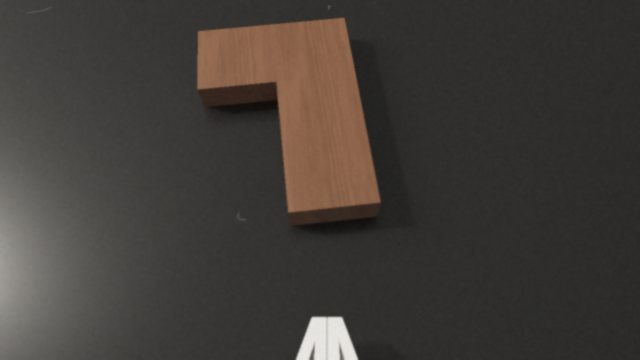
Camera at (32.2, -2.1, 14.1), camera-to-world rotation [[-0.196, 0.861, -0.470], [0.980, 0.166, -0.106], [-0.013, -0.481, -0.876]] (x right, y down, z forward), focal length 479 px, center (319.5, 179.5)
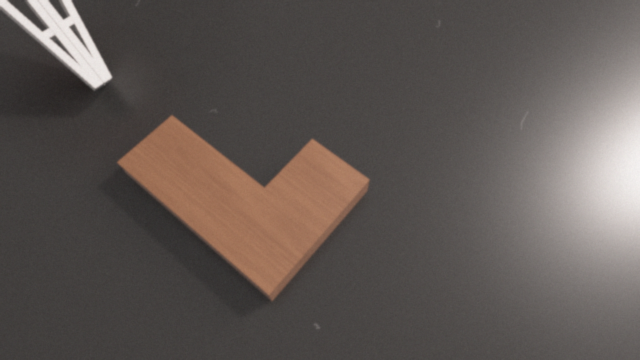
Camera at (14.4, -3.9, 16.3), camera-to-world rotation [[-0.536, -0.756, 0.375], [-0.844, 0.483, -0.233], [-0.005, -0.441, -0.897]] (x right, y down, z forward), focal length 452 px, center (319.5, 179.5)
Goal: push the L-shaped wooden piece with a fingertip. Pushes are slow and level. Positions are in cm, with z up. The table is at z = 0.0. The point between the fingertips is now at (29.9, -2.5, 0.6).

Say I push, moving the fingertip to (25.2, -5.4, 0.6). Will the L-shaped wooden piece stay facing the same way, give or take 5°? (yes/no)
no
